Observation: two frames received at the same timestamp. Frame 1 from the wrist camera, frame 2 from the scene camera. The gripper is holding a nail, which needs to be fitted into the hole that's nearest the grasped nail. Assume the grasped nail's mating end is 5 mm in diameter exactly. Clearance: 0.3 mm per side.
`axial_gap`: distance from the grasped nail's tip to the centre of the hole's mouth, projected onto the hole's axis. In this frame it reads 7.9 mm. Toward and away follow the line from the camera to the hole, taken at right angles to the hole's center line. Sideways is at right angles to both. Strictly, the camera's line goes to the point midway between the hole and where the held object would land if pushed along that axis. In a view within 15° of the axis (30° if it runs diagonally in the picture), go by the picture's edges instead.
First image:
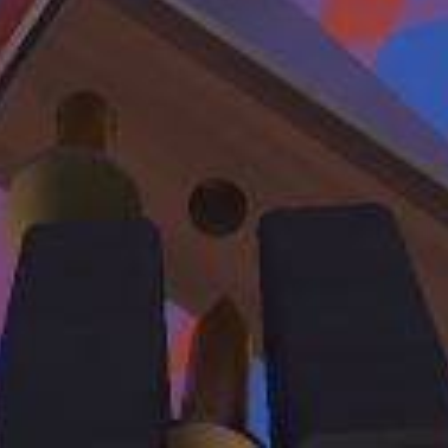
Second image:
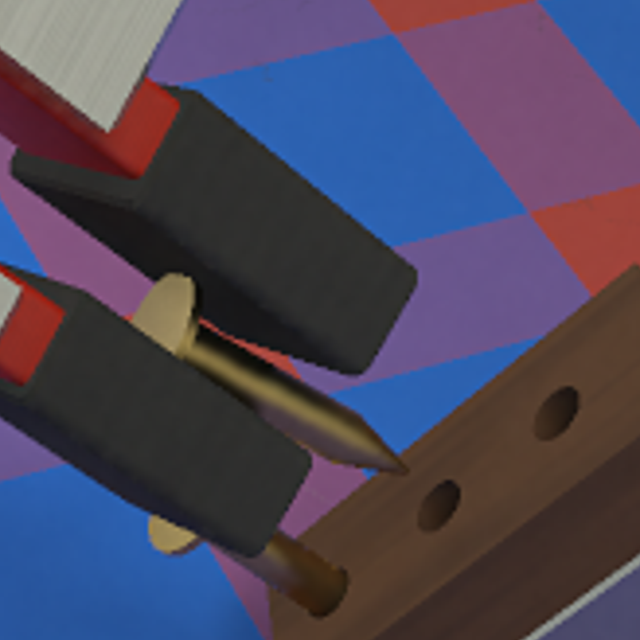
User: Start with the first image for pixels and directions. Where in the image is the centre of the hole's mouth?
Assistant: x=217, y=208
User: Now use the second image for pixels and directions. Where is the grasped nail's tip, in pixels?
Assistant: x=406, y=472
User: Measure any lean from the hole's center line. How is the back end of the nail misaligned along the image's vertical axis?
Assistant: Tilted down
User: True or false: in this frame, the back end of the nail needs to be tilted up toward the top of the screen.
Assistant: True
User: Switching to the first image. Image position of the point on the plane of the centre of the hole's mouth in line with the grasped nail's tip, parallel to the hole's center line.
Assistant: x=222, y=251
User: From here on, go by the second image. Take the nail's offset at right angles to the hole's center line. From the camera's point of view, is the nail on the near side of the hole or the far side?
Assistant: The near side.
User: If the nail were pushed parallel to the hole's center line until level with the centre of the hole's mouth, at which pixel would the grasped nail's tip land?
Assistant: x=463, y=514
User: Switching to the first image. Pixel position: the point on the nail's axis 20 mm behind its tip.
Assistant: x=211, y=434
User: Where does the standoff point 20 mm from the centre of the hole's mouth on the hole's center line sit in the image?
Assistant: x=228, y=332
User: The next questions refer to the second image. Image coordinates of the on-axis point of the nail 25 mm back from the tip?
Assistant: x=188, y=350
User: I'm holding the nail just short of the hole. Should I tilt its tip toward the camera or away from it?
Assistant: Away from the camera.
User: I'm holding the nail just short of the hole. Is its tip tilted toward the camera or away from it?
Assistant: Toward the camera.
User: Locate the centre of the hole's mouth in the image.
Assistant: x=438, y=506
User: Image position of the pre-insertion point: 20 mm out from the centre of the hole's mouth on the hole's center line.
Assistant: x=290, y=397
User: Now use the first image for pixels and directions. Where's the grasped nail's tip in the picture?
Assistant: x=226, y=298
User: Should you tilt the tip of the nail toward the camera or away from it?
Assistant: toward
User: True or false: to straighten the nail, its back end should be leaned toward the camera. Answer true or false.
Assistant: false
